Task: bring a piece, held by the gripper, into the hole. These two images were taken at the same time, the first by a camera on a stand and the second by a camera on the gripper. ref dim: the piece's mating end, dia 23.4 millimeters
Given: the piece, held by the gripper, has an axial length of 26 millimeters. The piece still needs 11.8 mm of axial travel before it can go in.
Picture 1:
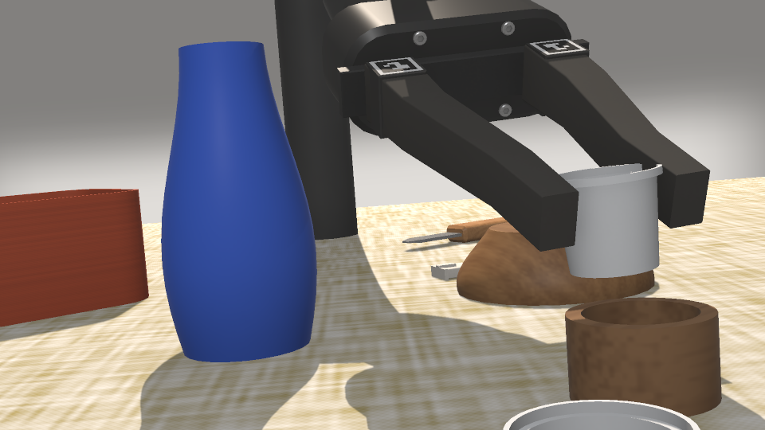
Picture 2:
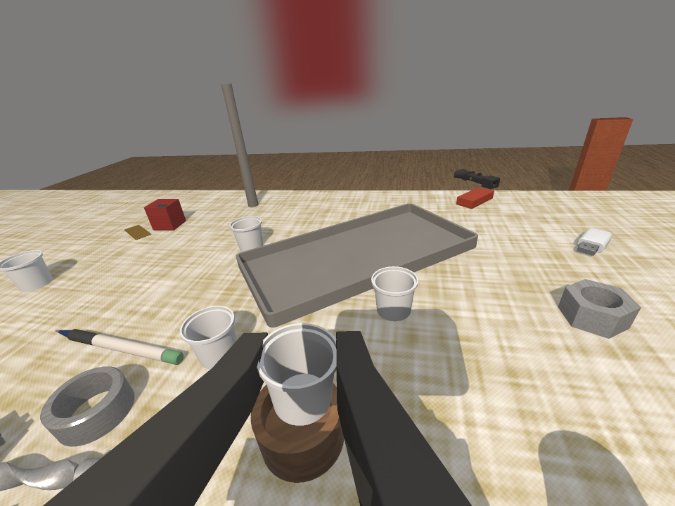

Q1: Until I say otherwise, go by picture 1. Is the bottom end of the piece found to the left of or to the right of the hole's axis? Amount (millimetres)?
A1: 6.0 mm left
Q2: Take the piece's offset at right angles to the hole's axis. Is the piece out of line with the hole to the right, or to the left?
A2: left
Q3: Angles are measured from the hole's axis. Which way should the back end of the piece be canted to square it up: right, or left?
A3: It should be canted right.
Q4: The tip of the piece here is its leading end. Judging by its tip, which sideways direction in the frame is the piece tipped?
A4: Right
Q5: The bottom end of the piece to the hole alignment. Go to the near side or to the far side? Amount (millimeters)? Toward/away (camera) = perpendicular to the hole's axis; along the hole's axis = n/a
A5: 1.3 mm to the near side
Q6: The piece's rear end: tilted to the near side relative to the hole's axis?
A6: yes
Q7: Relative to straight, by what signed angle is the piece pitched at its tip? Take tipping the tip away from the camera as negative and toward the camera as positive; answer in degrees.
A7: -2°
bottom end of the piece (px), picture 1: (614, 268)
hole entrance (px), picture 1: (639, 311)
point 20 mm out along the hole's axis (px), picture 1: (636, 237)
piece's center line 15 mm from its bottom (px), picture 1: (607, 213)
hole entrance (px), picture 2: (296, 406)
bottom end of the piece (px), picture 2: (302, 397)
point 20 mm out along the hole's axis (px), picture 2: (289, 376)
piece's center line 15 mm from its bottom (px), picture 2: (300, 372)
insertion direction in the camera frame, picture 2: [0.07, 0.85, 0.52]
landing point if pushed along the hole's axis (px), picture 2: (306, 414)
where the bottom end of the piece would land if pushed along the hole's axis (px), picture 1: (616, 311)
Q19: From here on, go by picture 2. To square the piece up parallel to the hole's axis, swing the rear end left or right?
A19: left
